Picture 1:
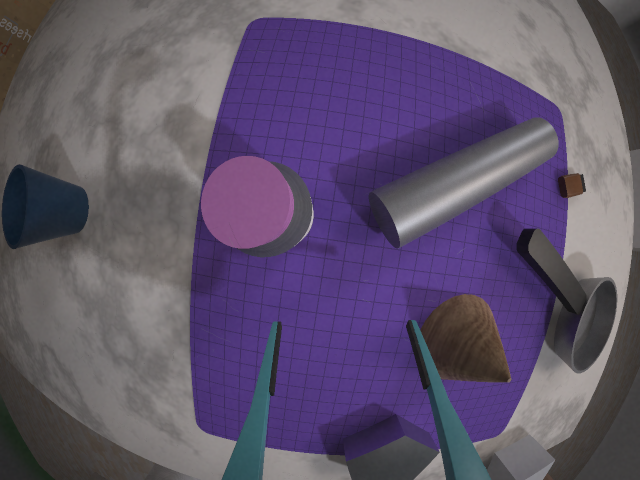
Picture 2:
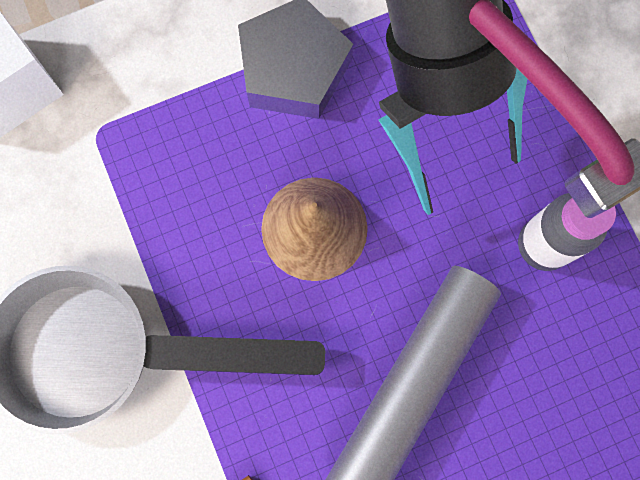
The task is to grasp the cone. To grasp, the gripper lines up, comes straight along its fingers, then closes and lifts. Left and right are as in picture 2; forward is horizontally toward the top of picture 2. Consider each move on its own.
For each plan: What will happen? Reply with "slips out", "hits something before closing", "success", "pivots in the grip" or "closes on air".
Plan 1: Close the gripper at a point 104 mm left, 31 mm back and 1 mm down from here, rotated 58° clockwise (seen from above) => slips out
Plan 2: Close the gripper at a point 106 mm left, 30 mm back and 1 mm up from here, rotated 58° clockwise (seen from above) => slips out
